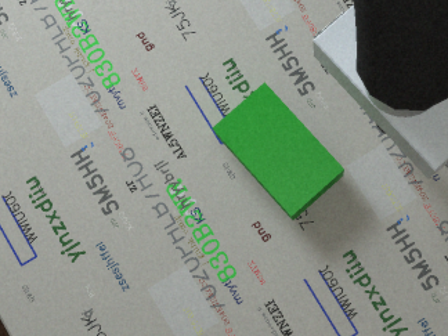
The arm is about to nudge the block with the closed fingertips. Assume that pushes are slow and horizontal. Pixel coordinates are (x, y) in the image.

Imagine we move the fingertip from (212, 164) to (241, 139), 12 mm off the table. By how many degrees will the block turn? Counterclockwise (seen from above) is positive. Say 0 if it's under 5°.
-16
